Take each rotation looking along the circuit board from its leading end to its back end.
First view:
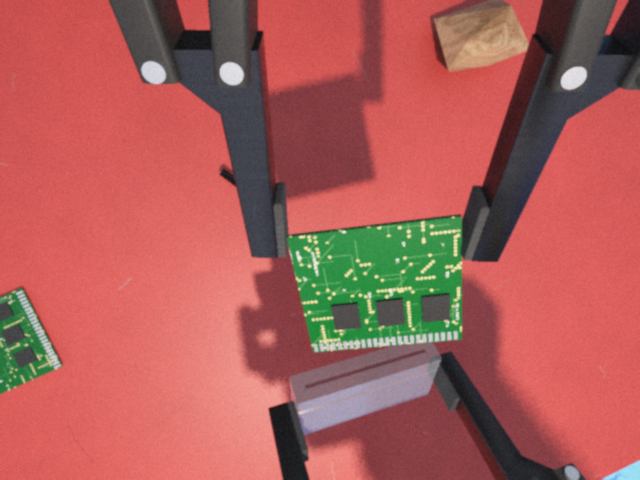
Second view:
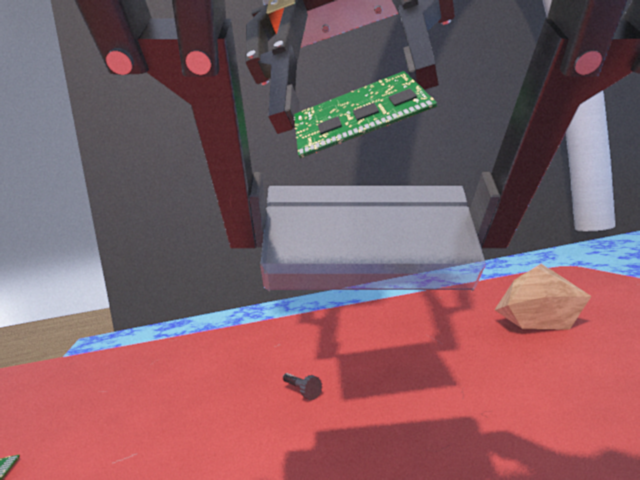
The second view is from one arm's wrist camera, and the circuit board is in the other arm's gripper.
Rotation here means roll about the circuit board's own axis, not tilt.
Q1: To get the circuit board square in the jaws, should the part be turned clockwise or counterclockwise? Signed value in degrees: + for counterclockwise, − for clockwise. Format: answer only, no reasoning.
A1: -1
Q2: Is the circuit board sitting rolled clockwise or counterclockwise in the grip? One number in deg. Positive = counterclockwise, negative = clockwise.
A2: 1
